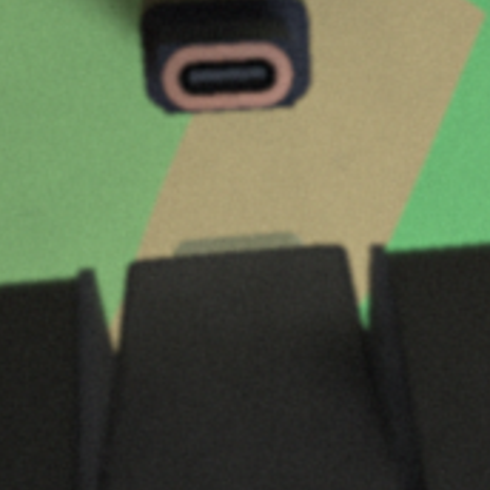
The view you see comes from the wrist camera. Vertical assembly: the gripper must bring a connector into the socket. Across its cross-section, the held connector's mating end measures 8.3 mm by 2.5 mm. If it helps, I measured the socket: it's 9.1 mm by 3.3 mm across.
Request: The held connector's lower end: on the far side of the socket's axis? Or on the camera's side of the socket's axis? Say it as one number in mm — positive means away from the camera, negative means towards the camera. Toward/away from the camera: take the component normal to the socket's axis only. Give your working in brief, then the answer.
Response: Tip at [238, 252], socket at [227, 77]
Gap along the axis ≈ 42.7 mm
Pushed straight in, it lands at [226, 69]
Its miss has a component of 7.5 px towards the camera
Scale that way ≈ 11.12 px/mm
Offset = 7.5 / 11.12 = 0.7 mm
Answer: -0.7

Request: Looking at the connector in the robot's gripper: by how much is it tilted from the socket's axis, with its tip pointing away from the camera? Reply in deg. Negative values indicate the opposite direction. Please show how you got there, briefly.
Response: If it were straight, the connector would be seen about 22° from end-on
It's seen about 24° from end-on
Its tail end leans 24 - 22 = 2° away from the camera, so its tip points towards the camera
Answer: -2

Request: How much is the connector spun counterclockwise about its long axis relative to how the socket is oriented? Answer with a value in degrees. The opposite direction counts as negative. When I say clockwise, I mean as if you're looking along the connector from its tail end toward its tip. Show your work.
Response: Across its tip, its midline runs from [172, 258] to [303, 247]
Matched to the socket, that would run from [172, 256] to [303, 248]
So it's rolled about 1° counterclockwise
Answer: +1
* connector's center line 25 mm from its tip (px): [250, 470]
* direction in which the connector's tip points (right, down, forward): [-0.05, -0.51, 0.86]
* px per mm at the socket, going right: 11.2
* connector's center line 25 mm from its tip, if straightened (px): [251, 459]
